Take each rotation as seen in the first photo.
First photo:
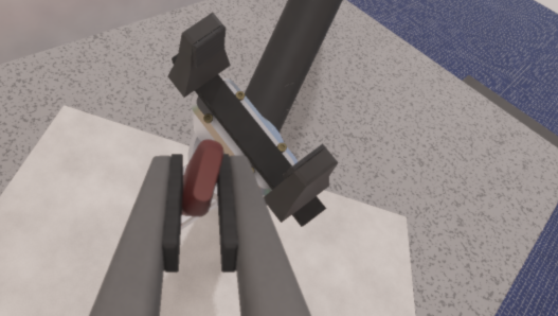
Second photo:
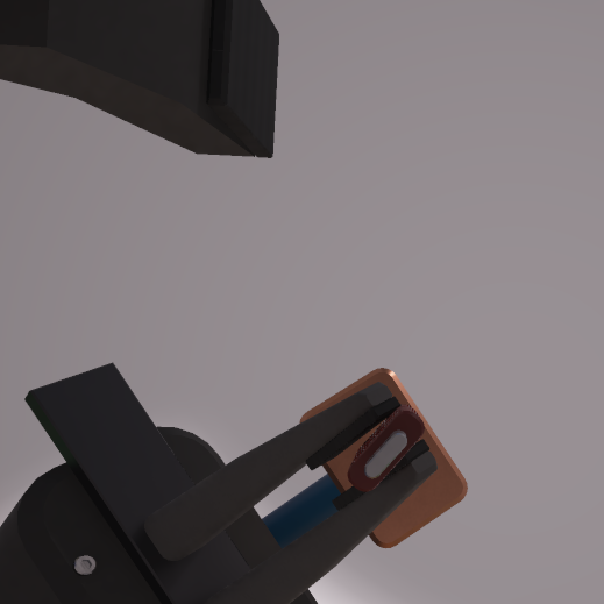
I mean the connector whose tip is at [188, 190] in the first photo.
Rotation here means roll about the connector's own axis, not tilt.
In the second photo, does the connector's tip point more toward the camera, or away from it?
Toward
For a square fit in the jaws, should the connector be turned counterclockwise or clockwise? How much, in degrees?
Counterclockwise, 15°
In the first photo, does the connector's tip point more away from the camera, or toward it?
Away
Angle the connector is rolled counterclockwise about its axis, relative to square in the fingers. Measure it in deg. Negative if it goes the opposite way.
-15
